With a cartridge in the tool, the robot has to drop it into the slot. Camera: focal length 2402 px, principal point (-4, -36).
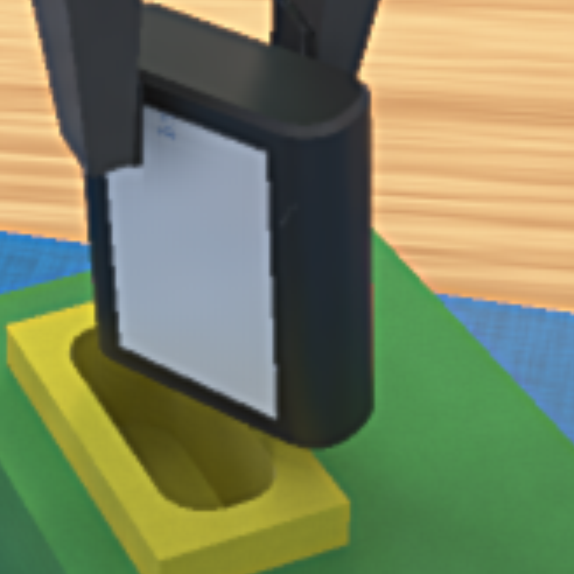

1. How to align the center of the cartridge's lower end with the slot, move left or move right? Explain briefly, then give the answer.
Bottom at (232, 375), slot at (168, 408)
Gap along the axis ≈ 3.3 mm
Pushed straight in, it lands at (232, 393)
Its miss has a component of 63.6 px right
Scale that way ≈ 6.81 px/mm
Offset = 63.6 / 6.81 = 9.3 mm
Final answer: left

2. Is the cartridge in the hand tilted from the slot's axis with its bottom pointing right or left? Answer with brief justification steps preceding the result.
Bottom at (232, 375)
50 mm back along its center line: (218, 93)
If it were straight, that would be at (234, 87)
The difference has a component of 16.5 px left
At about 7.33 px/mm, that's 16.5 / 7.33 = 2.3 mm
Its top leans asin(2.3 / 50) = 3° that way, so its bottom points right
Final answer: right

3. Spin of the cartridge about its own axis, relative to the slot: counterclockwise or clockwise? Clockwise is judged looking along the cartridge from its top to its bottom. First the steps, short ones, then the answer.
Across its bottom, its midline runs from (119, 323) to (353, 431)
Matched to the slot, that would run from (171, 295) to (299, 464)
So it's rolled about 28° counterclockwise
Final answer: counterclockwise

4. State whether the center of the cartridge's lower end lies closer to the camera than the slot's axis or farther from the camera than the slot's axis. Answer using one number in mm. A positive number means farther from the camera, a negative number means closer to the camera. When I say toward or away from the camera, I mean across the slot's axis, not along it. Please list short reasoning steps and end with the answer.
Bottom at (232, 375), slot at (168, 408)
Gap along the axis ≈ 3.3 mm
Pushed straight in, it lands at (232, 393)
Its miss has a component of 16.6 px farther from the camera
Scale that way ≈ 4.36 px/mm
Offset = 16.6 / 4.36 = 3.8 mm
Final answer: 3.8

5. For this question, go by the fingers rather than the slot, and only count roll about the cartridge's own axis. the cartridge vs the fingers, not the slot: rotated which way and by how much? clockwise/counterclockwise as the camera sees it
counterclockwise, 28°

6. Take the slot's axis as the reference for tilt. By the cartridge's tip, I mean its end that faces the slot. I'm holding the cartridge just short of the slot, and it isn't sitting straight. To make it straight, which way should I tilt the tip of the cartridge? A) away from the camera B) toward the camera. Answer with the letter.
B
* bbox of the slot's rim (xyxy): [69, 317, 275, 510]
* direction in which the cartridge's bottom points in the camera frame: [0.09, 0.86, 0.51]
